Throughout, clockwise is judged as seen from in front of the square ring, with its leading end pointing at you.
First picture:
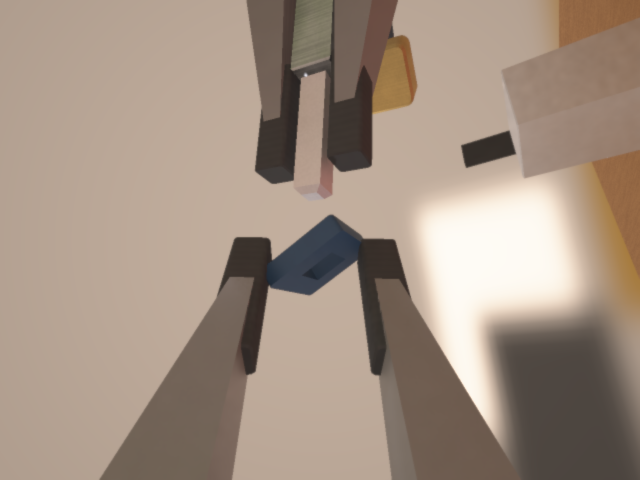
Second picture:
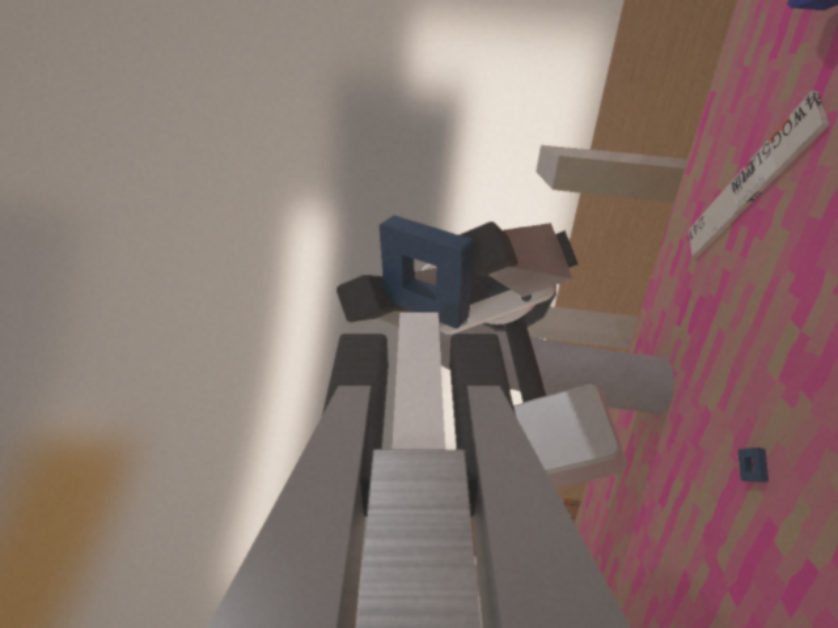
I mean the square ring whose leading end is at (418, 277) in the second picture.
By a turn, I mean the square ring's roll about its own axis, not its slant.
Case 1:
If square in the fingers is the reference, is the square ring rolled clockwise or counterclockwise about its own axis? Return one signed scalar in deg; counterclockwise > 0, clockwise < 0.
-30
